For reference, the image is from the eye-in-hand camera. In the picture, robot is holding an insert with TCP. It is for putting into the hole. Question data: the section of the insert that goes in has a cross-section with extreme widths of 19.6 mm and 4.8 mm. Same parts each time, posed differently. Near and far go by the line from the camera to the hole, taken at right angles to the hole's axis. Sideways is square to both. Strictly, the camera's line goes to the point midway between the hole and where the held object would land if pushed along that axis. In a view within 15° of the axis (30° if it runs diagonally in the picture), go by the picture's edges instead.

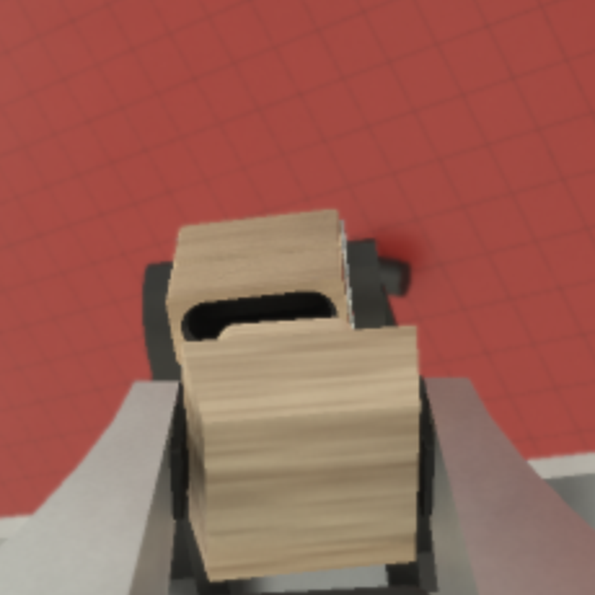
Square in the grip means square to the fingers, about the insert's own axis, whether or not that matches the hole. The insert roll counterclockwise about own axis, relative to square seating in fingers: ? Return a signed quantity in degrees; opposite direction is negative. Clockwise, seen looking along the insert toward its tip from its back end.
0
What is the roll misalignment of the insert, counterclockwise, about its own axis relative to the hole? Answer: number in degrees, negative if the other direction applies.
-7
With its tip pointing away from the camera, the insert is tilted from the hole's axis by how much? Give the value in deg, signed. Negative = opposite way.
1

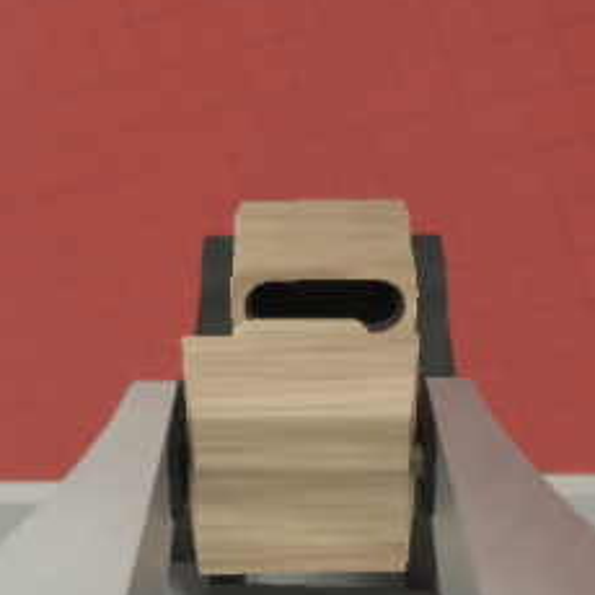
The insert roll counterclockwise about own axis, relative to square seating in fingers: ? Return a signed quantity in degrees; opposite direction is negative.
0
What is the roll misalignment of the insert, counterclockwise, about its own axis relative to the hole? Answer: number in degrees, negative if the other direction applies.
0
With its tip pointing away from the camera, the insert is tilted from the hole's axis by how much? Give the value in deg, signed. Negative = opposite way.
0

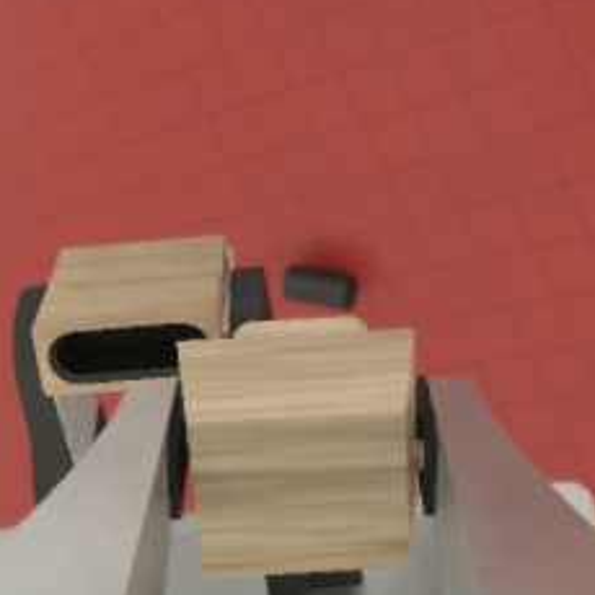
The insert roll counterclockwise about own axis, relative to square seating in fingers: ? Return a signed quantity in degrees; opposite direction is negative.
3
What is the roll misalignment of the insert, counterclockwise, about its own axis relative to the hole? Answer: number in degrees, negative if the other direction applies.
-2
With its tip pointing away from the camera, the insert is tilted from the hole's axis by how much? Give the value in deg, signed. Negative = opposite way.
0

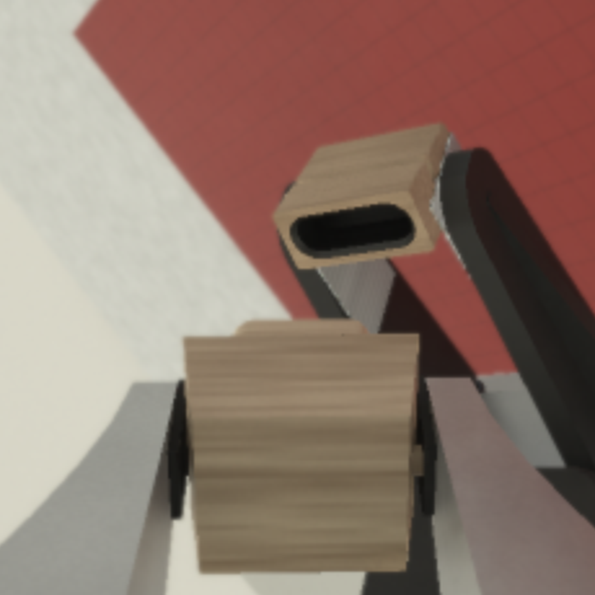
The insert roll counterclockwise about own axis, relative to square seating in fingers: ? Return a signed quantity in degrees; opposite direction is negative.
0
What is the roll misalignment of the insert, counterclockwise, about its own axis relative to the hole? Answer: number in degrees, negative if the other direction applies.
-23
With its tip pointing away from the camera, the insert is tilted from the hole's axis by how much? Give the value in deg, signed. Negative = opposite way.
17

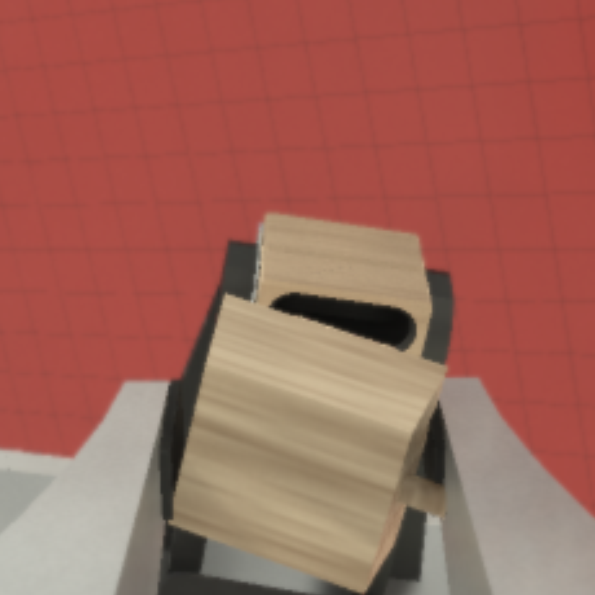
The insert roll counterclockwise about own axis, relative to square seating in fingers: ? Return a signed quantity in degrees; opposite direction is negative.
-14
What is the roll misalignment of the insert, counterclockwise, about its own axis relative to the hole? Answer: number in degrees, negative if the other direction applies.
-3
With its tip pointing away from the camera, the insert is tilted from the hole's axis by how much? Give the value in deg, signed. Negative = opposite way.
7

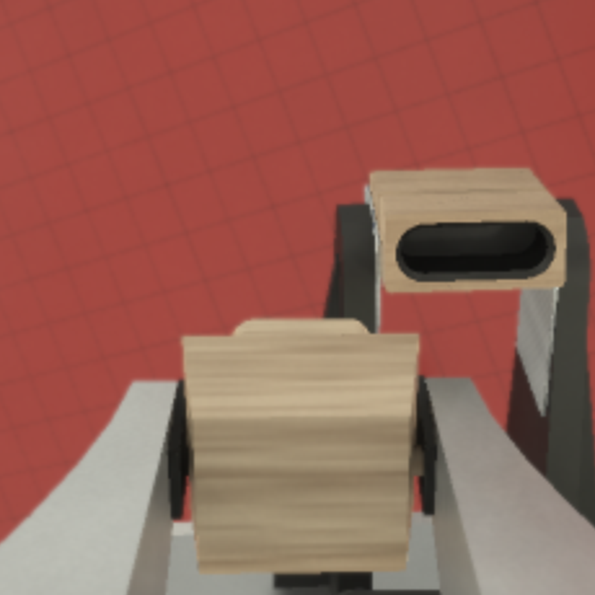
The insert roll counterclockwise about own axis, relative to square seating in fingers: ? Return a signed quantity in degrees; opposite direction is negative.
0
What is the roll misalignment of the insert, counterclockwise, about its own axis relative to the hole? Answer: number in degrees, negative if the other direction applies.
0
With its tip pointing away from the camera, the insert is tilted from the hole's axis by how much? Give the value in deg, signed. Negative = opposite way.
-8

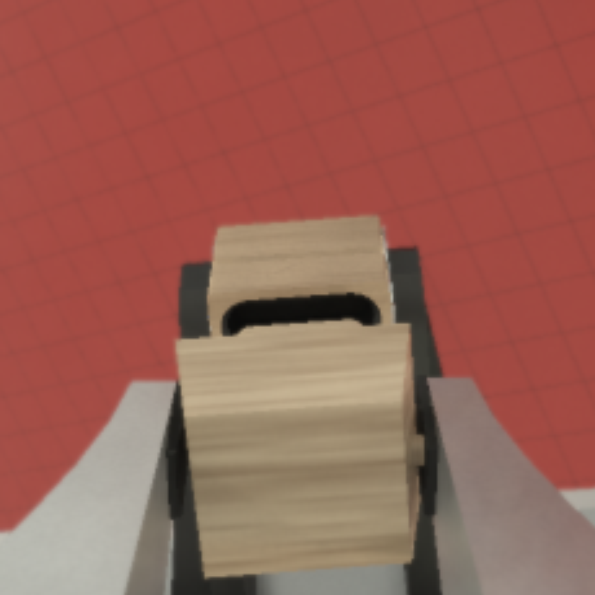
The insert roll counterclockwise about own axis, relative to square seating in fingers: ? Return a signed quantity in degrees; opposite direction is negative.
4
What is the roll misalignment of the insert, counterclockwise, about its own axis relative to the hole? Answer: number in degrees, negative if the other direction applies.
0
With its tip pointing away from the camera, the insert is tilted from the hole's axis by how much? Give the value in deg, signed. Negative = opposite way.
0

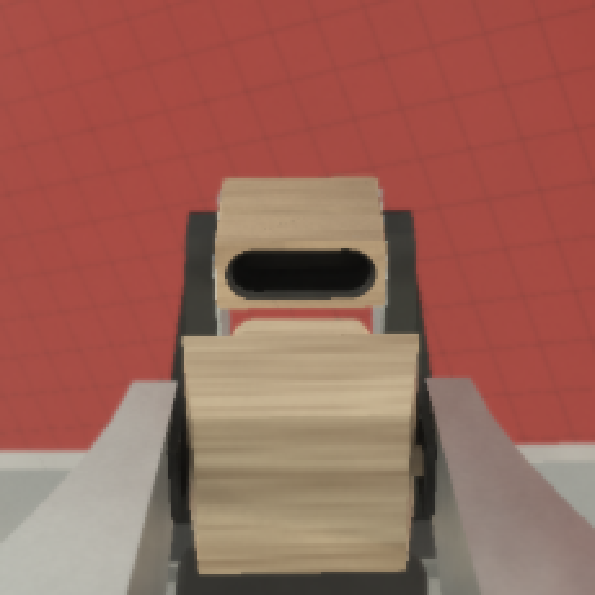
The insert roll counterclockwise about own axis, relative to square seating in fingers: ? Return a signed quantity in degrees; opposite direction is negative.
0
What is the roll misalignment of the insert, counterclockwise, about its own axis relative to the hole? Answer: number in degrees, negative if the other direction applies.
0
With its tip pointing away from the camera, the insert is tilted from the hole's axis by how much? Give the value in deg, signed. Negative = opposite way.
0
